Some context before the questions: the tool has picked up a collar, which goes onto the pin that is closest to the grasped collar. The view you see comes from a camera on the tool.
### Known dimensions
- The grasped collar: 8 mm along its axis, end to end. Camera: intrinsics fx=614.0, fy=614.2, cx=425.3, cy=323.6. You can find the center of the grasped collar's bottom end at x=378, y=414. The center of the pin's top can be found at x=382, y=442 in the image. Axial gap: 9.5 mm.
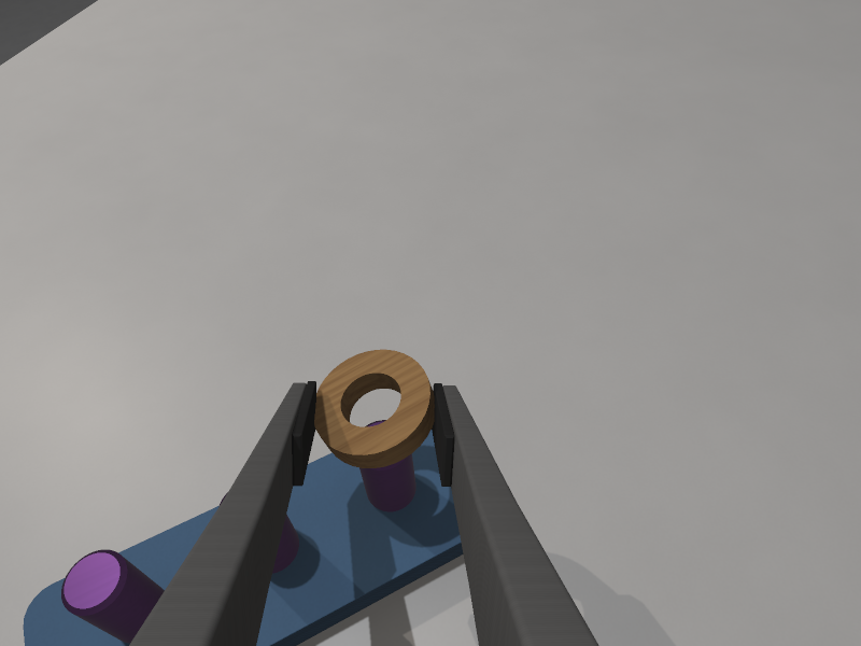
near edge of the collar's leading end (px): x=389, y=466
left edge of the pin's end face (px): x=358, y=447
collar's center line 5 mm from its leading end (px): x=373, y=404
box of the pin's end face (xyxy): [358, 421, 405, 464]
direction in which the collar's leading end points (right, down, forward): [0.22, 0.61, 0.76]
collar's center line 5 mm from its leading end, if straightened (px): x=377, y=404
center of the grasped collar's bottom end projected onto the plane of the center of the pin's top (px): x=382, y=431

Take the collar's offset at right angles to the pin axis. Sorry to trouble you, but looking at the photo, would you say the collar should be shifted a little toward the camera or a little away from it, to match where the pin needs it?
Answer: toward

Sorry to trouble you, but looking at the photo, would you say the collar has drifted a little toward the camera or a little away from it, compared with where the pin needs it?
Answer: away

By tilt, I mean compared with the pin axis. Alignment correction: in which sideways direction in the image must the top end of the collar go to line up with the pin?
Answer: Right

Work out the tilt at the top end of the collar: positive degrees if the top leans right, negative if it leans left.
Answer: -10°
